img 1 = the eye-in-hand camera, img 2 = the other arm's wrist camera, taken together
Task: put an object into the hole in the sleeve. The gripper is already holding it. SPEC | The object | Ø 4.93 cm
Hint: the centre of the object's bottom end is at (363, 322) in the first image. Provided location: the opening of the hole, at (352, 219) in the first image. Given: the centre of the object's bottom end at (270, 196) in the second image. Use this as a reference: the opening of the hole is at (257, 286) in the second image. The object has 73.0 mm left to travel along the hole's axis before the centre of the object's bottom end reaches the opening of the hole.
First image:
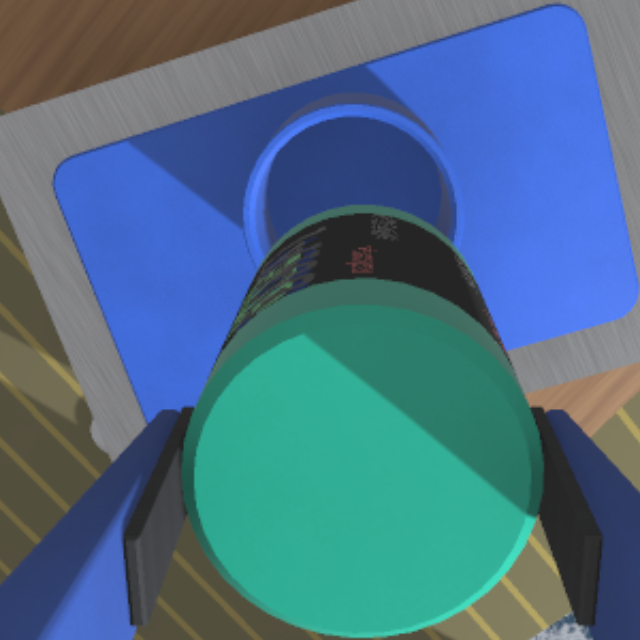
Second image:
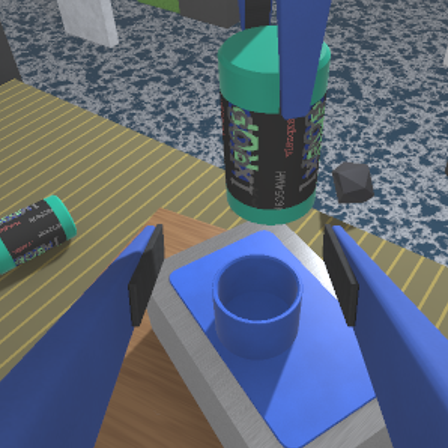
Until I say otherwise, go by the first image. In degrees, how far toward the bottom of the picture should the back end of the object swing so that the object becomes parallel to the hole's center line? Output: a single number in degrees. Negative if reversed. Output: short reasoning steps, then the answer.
Leading end at (363, 322)
50 mm back along its center line: (363, 400)
If it were straight, that would be at (364, 402)
The difference has a component of 2.0 px toward the top of the picture
At about 5.68 px/mm, that's 2.0 / 5.68 = 0.4 mm
Its back end leans asin(0.4 / 50) = 0° that way
Answer: 0

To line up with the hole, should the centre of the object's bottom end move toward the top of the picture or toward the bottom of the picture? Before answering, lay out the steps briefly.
Leading end at (363, 322), hole at (352, 219)
Gap along the axis ≈ 73.0 mm
Pushed straight in, it lands at (363, 251)
Its miss has a component of 31.9 px toward the bottom of the picture
Scale that way ≈ 3.68 px/mm
Offset = 31.9 / 3.68 = 8.7 mm
Answer: up
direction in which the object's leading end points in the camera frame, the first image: [0.00, -0.37, 0.93]
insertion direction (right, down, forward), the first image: [0.00, -0.38, 0.93]
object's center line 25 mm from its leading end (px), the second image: (271, 160)
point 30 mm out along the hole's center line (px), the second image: (257, 255)
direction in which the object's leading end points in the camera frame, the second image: [0.02, 0.69, 0.73]
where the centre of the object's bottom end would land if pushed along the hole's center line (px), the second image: (268, 279)

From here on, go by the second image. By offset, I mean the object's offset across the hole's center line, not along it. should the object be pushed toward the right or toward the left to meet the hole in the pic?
toward the left
